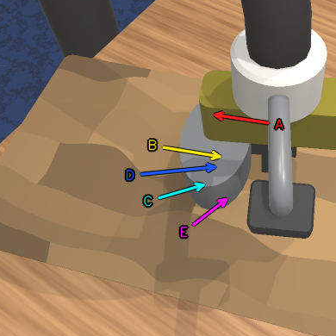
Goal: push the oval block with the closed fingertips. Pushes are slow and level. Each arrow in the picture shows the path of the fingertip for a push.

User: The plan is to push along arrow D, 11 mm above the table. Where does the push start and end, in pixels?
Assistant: From (141, 174) to (214, 167)

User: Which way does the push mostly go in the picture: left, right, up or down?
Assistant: right

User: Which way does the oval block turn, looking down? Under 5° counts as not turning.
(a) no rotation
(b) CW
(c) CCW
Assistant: c
